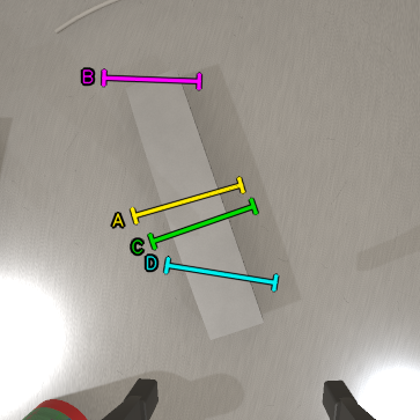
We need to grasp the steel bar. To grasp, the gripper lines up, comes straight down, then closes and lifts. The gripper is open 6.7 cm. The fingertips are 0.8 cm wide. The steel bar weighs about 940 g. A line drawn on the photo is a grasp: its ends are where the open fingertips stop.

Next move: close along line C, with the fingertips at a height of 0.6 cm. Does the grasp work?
Yes.
